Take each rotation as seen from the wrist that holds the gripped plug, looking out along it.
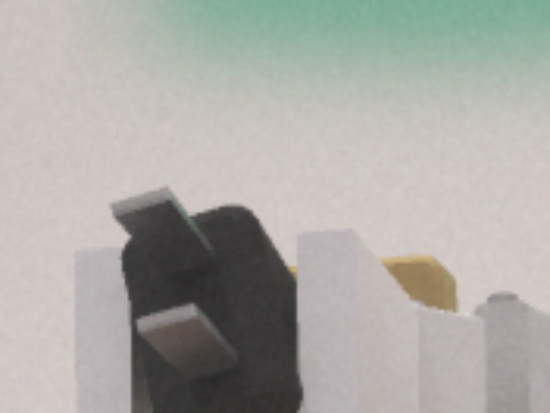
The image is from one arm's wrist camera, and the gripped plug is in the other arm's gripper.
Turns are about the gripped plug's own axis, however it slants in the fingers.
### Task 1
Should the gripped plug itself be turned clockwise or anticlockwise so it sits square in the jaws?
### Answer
anticlockwise
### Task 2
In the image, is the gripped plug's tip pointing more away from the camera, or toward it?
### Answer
toward
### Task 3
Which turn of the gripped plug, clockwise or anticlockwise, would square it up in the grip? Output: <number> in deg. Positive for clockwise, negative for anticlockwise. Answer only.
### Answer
-13
